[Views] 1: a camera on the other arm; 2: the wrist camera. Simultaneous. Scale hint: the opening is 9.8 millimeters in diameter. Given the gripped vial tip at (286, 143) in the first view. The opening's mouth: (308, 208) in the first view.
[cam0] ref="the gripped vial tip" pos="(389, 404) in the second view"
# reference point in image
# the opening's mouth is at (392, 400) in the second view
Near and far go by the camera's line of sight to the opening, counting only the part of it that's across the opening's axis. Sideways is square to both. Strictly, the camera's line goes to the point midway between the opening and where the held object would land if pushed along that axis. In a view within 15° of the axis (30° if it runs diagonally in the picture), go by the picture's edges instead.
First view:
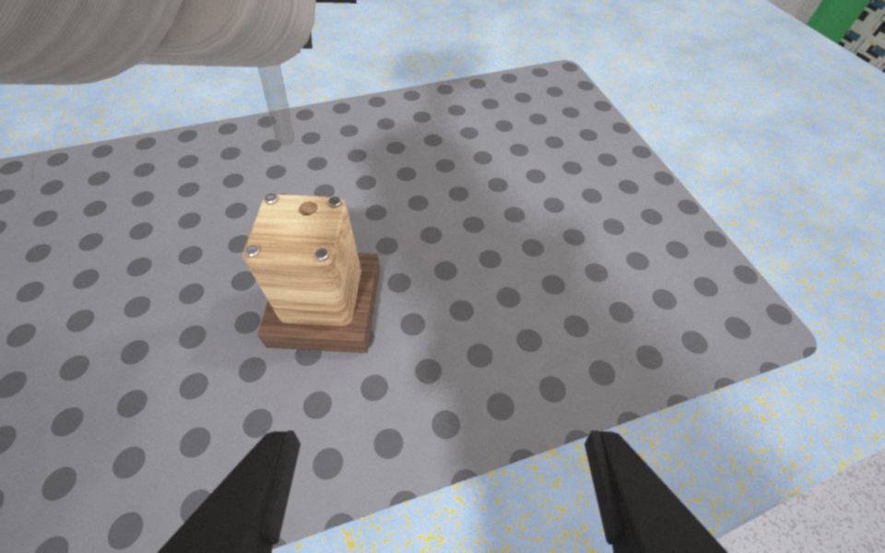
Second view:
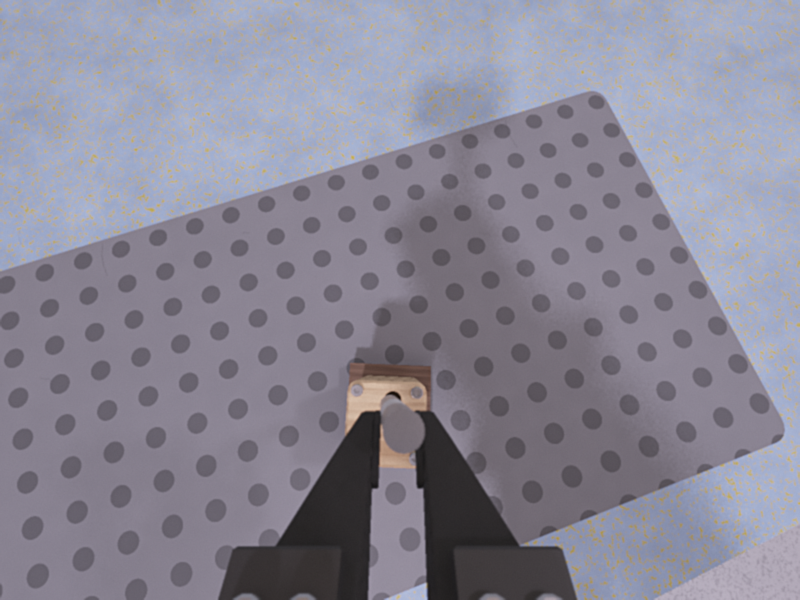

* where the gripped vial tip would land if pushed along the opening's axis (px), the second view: (391, 395)
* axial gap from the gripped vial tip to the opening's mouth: 39.3 mm
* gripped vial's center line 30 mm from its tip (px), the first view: (271, 79)
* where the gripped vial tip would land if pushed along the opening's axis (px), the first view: (307, 204)
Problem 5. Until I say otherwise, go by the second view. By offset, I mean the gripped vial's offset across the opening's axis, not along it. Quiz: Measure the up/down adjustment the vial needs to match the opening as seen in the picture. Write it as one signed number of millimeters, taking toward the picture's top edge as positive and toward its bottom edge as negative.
-2.7 mm
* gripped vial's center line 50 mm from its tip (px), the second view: (396, 417)
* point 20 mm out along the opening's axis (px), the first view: (298, 179)
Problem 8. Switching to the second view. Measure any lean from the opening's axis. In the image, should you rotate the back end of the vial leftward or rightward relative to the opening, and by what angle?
Leftward, 3.7°
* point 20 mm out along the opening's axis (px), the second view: (392, 404)
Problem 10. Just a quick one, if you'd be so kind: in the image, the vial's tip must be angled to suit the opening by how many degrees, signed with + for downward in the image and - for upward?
-3.5°
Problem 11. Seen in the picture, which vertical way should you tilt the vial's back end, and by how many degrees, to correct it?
Down, 3.5°
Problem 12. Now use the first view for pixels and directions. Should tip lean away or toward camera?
away
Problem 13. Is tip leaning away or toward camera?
toward
